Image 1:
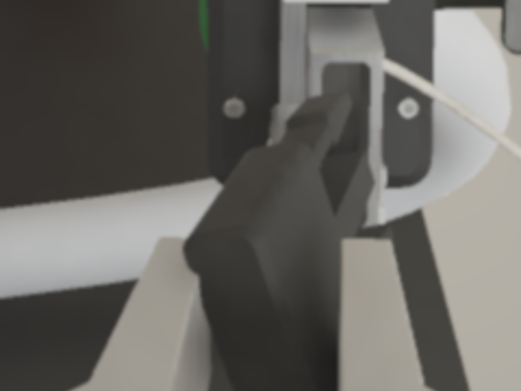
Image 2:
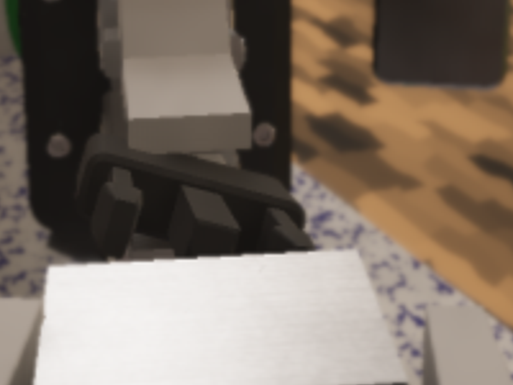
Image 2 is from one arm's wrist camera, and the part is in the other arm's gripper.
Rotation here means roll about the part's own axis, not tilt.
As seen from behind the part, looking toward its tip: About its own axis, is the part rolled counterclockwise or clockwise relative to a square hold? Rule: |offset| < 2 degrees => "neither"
Counterclockwise
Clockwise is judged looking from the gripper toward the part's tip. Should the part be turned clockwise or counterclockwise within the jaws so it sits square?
Clockwise
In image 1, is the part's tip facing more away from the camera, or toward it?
Away
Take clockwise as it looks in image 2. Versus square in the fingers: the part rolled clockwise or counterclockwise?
Clockwise
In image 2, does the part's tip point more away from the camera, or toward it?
Toward
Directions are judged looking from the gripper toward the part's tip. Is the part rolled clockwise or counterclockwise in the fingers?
Counterclockwise
